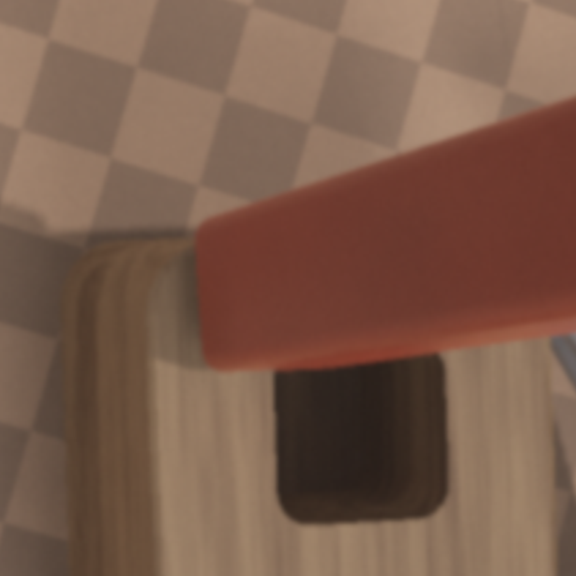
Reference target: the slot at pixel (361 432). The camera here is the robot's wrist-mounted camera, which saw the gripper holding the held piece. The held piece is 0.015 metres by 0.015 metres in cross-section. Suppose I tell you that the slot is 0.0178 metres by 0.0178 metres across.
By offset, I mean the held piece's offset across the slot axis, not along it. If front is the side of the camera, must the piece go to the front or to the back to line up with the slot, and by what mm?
To the back, 12.0 mm.

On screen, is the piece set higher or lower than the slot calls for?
higher

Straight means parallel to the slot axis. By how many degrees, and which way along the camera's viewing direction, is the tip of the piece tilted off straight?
4.3° toward the camera

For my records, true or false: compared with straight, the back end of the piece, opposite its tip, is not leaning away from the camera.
False

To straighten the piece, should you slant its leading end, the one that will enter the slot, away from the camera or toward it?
away

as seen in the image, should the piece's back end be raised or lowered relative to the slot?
it should be lowered.
